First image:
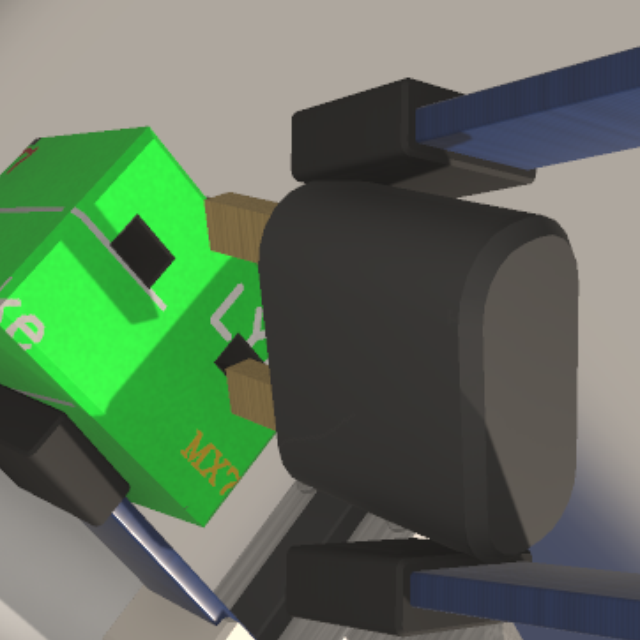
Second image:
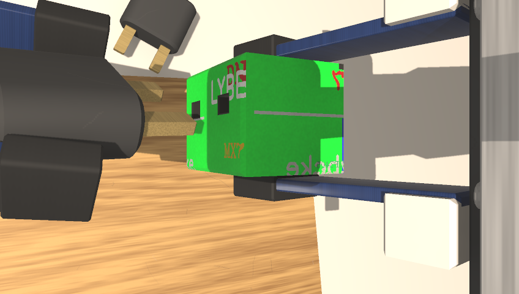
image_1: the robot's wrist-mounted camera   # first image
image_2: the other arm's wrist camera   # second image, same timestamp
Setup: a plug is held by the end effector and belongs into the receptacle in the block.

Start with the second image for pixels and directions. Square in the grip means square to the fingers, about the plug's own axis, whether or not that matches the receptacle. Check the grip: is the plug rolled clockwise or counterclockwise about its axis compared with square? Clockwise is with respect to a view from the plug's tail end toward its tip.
counterclockwise

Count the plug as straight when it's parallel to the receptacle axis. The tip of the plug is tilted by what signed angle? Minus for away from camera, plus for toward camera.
-10°

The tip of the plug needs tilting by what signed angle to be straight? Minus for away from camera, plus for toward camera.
+10°

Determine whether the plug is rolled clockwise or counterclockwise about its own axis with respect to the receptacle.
clockwise

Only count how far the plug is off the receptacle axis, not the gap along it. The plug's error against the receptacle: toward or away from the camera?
Away

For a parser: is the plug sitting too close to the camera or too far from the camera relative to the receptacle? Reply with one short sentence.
It is too far from the camera.

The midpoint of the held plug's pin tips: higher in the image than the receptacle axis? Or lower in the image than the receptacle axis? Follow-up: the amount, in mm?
lower, 0.3 mm

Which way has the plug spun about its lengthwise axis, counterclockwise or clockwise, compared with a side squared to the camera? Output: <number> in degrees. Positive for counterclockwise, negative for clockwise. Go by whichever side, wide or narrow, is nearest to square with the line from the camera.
-24

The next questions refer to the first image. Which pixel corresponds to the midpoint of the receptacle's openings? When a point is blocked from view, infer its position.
(195, 311)

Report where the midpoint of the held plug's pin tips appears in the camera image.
(227, 305)

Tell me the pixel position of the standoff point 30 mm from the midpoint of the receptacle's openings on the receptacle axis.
(338, 327)

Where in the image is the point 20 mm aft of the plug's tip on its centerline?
(339, 340)

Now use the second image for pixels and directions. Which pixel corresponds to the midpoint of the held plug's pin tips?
(174, 106)

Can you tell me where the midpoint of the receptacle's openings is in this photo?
(208, 107)

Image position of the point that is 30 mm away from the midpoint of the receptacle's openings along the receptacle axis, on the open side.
(104, 102)

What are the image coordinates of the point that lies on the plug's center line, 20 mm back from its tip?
(106, 105)

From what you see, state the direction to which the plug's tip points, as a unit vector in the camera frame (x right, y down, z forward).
[0.78, -0.03, 0.63]

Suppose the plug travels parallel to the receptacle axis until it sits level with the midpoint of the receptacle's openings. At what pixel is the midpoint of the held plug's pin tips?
(205, 108)

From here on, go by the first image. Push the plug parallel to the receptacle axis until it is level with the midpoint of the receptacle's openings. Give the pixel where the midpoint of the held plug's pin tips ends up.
(184, 301)
